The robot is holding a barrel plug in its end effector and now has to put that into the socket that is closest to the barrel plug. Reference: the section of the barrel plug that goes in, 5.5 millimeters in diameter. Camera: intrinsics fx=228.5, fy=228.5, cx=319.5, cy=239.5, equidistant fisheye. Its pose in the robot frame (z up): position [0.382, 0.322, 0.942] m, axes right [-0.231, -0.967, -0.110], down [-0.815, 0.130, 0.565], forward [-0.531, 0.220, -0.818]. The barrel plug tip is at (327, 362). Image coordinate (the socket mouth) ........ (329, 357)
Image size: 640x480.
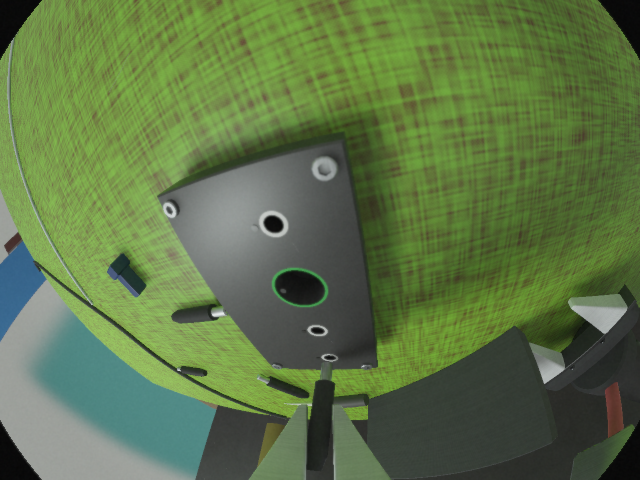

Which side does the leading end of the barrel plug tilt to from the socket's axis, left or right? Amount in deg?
0 degrees
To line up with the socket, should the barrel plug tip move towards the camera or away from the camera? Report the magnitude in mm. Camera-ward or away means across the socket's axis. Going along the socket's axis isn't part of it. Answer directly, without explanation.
0.9 mm towards
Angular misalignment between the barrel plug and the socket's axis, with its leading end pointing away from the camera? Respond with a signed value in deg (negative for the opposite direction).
0
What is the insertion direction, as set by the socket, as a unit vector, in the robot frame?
[0.00, 0.00, -1.00]
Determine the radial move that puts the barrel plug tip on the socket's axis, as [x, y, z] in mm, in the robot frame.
[0.7, -1.1, 0.0]
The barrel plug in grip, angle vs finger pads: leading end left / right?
right
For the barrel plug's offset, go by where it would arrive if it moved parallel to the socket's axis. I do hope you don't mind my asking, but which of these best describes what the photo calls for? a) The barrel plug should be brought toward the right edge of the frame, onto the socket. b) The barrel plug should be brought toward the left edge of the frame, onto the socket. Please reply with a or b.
a
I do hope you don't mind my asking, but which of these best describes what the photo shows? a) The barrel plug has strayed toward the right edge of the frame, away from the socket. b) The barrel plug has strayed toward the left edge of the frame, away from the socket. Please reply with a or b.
b
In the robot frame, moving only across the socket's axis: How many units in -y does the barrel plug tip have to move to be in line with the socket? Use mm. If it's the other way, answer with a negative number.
1.1
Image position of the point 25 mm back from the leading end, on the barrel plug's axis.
(321, 411)
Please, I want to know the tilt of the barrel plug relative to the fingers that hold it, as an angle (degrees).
15
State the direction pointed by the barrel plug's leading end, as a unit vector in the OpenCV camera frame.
[0.11, -0.56, 0.82]
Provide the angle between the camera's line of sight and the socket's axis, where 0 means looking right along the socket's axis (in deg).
64
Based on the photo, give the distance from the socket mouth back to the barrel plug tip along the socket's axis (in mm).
2.4
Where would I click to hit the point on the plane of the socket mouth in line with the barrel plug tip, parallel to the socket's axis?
(328, 358)
